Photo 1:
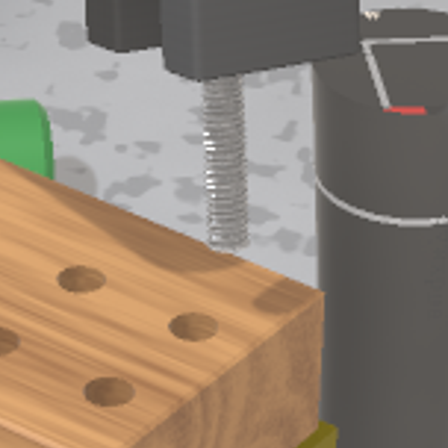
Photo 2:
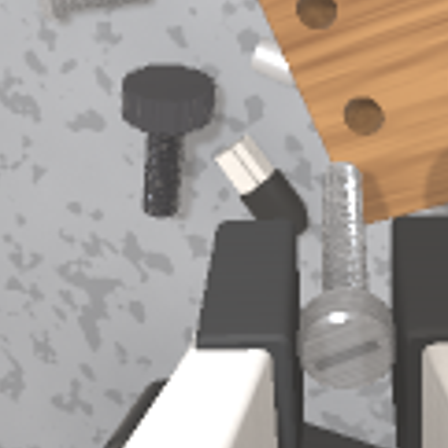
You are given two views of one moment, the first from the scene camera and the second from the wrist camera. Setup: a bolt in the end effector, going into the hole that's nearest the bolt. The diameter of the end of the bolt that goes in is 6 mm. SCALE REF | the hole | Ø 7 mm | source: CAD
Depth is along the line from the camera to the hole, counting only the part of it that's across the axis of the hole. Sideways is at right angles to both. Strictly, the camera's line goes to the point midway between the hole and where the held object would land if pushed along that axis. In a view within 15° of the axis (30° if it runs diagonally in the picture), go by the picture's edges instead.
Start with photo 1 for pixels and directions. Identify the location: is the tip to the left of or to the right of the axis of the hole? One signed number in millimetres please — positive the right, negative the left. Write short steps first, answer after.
Tip at [228, 246], hole at [193, 327]
Gap along the axis ≈ 12.0 mm
Pushed straight in, it lands at [226, 318]
Its miss has a component of 32.1 px to the right
Scale that way ≈ 7.21 px/mm
Offset = 32.1 / 7.21 = 4.5 mm
Final answer: +4.5
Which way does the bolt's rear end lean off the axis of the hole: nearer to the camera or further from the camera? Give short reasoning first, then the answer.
If it were straight, the bolt would be seen about 57° from end-on
It's seen about 74° from end-on
Its rear end leans 74 - 57 = 17° further from the camera, so its tip points nearer to the camera
Final answer: Further
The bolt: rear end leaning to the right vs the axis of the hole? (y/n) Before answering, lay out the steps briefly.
Tip at [228, 246]
20 mm back along its center line: [223, 105]
If it were straight, that would be at [233, 122]
The difference has a component of 10.6 px to the left
At about 7.4 px/mm, that's 10.6 / 7.4 = 1.4 mm
Its rear end leans asin(1.4 / 20) = 4° that way, so its tip points to the right
Final answer: No
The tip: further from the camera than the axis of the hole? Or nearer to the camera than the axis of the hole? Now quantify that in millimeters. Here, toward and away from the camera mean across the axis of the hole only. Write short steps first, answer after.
Photo 1: tip at [228, 246], hole at [193, 327]
Photo 2: tip at [342, 176], hole at [363, 116]
Let g be the gap along the axis, d the offset away from photo 1's camera, and s the offset to the right in photo 1
s ≈ 4.4 mm
In photo 1 it looks 11.2 mm out along the axis: 0.82 g + 0.57 d = 11.2
In photo 2 it looks 2.1 mm across the axis (right is positive): 1.0 d - 0.05 s = 2.1
Solving: g = 12.0 mm, d = 2.3 mm
Final answer: Further, 2.3 mm
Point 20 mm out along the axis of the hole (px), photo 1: [197, 205]
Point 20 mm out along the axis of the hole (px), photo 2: [329, 171]
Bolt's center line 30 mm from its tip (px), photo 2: [345, 312]
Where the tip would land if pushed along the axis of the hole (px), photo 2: [361, 143]
